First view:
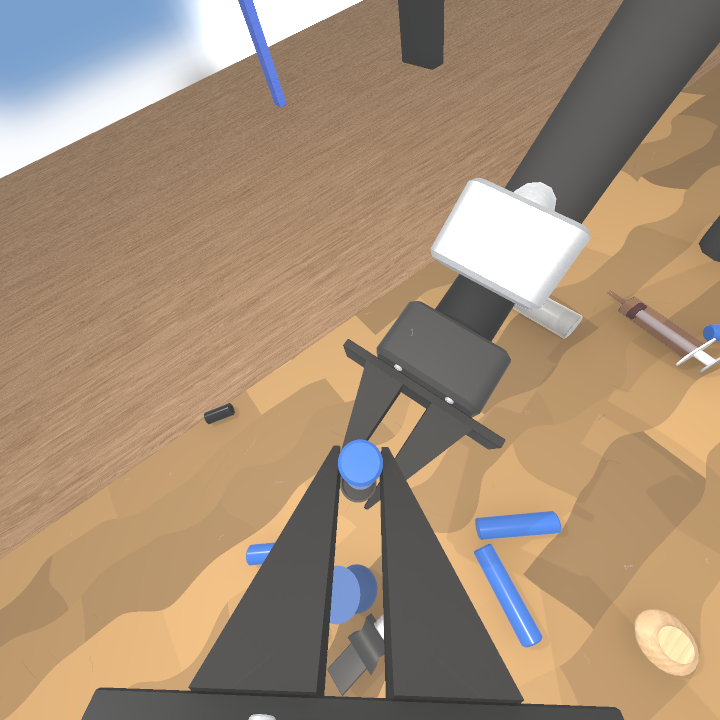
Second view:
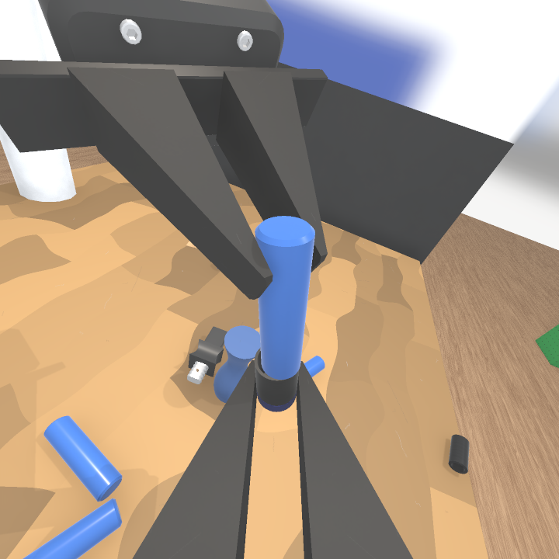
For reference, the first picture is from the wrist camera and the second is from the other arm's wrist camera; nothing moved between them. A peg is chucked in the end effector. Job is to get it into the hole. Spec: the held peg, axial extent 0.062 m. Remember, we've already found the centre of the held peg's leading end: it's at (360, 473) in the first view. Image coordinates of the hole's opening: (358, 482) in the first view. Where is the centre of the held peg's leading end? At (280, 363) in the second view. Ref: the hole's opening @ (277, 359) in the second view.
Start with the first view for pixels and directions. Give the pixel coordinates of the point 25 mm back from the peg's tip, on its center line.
(360, 469)
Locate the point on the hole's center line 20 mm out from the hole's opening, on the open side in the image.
(357, 480)
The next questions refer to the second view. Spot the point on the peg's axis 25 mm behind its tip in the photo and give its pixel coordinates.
(282, 321)
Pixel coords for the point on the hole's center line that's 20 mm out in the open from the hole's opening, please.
(277, 328)
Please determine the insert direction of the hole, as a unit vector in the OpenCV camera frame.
[-0.01, 0.79, 0.61]
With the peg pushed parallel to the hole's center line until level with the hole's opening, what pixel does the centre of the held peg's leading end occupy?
(280, 368)
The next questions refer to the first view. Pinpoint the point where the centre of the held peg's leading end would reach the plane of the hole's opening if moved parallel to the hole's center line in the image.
(360, 473)
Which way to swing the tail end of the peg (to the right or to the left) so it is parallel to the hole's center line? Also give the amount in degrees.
0°
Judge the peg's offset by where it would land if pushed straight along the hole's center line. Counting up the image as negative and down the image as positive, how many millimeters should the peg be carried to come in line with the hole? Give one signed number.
+4.3 mm
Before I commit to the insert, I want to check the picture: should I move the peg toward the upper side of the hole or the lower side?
Move it toward the lower side in the picture.
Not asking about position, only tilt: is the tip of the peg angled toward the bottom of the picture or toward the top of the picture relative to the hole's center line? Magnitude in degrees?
0°
